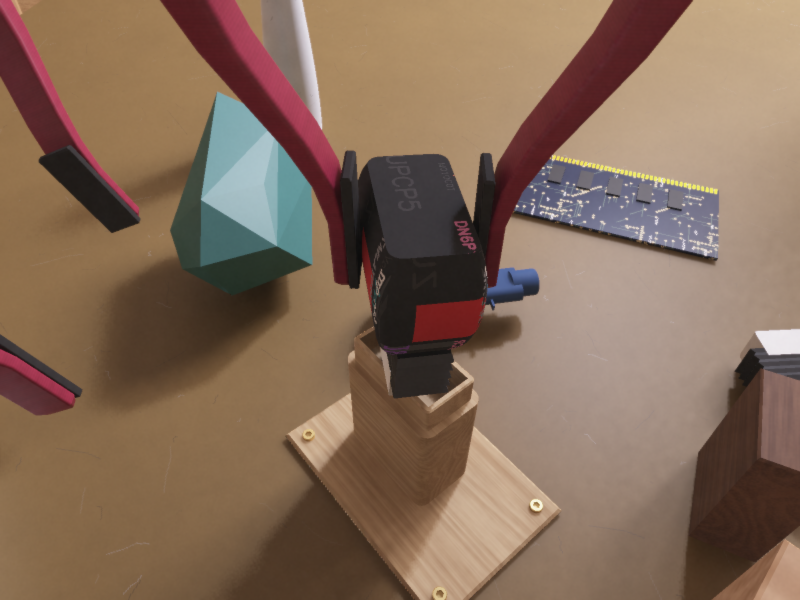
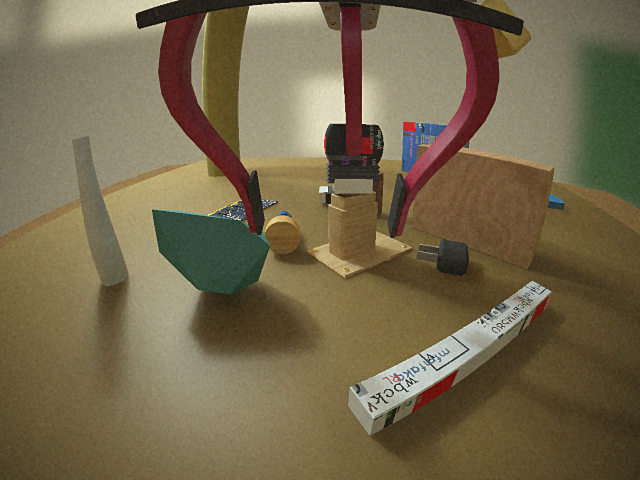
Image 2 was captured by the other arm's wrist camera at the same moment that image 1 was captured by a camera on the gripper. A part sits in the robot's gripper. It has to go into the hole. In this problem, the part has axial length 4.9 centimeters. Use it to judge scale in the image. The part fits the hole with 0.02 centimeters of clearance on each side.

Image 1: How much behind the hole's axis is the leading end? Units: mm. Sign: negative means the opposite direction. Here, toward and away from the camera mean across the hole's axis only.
1.2

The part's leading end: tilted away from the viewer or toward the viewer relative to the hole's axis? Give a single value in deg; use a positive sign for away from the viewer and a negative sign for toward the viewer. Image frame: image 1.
1

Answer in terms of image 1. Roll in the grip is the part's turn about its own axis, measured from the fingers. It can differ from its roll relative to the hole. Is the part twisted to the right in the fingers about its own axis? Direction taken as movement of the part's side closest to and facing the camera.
yes

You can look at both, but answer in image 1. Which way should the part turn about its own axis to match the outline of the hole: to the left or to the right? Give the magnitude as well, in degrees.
right, 30°

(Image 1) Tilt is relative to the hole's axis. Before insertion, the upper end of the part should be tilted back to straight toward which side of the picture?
Left

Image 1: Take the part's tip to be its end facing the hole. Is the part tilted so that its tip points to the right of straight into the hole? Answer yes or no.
no

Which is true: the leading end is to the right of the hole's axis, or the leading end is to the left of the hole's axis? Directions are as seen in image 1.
left

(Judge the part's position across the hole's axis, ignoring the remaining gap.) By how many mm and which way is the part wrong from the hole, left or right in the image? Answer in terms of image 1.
2.0 mm left

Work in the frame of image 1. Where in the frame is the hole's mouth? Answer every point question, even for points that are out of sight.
[412, 358]

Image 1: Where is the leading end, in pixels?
[404, 351]

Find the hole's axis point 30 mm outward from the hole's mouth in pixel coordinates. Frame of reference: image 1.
[415, 275]

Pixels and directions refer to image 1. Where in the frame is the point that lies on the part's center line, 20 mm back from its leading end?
[410, 299]

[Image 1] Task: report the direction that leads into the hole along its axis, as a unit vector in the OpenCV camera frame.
[-0.01, 0.69, 0.72]

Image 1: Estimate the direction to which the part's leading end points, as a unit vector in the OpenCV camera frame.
[-0.06, 0.67, 0.74]

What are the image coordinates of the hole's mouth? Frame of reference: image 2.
[353, 192]

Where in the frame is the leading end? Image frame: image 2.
[352, 191]

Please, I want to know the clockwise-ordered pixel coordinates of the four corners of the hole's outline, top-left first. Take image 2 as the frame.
[333, 193], [361, 188], [373, 191], [344, 198]

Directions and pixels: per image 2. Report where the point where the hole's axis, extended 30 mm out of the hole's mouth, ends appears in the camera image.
[354, 152]

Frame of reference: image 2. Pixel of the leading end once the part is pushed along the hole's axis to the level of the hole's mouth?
[351, 193]

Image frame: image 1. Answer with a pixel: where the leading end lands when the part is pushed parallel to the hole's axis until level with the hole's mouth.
[404, 354]
